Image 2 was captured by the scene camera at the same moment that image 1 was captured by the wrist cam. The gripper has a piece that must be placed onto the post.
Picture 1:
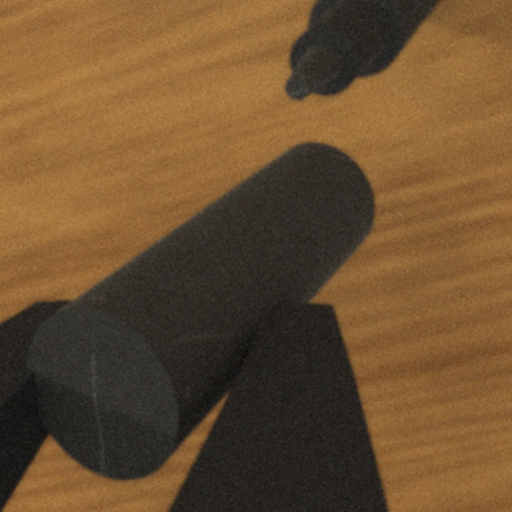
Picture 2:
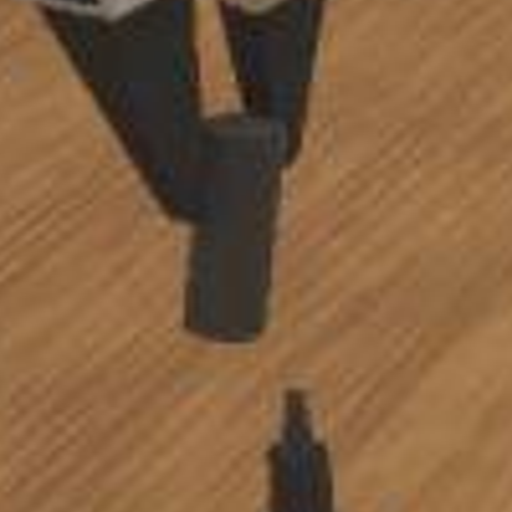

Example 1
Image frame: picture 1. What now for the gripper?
Tilt the piece's rear end 9 degrees right and 3 degrees toward the bottom of the picture, pivoting on its leading end. Move the piece 0.0072 m left and 0.0091 m toward the top of the picture. Then guide it straight on.
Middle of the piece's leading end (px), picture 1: (321, 198)
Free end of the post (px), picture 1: (297, 88)
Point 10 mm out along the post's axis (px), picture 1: (268, 116)
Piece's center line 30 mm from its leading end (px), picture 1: (152, 348)
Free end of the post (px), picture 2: (295, 392)
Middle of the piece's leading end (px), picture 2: (223, 328)
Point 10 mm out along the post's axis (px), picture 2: (292, 339)
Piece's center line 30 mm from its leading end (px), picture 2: (240, 160)
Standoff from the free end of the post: 0.0121 m
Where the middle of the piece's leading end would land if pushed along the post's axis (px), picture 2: (227, 393)
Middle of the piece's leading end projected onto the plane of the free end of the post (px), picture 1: (350, 155)
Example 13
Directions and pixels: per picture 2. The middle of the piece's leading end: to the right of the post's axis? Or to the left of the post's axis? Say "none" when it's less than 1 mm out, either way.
Left
